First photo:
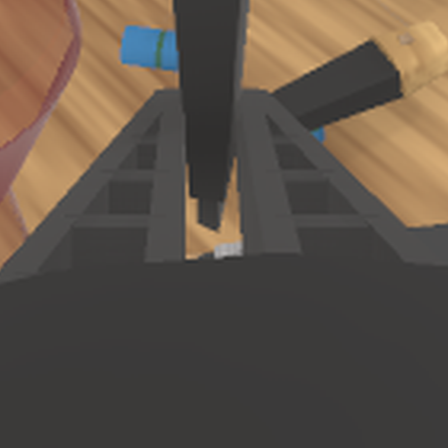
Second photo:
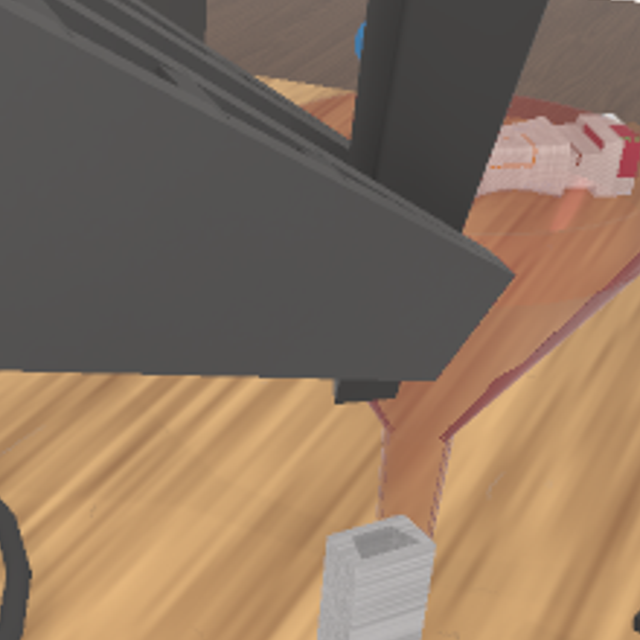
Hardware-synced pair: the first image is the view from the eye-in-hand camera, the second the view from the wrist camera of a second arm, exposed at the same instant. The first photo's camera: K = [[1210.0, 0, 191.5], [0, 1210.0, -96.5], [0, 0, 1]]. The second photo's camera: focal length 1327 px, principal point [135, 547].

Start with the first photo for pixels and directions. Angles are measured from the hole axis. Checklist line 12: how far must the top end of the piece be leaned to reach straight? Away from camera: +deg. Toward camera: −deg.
3°
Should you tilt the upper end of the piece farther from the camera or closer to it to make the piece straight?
farther
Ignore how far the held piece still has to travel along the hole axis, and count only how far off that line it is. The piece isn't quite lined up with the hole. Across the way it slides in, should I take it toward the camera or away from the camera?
away
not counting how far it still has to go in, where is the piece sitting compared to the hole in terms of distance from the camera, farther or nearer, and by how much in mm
nearer, 5 mm
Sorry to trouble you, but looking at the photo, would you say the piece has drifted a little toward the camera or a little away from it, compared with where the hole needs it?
toward
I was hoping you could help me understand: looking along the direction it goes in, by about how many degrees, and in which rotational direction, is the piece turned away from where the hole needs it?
11° clockwise
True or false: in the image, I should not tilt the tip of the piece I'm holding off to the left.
True
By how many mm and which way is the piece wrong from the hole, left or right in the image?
1 mm left
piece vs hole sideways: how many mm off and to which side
1 mm, left
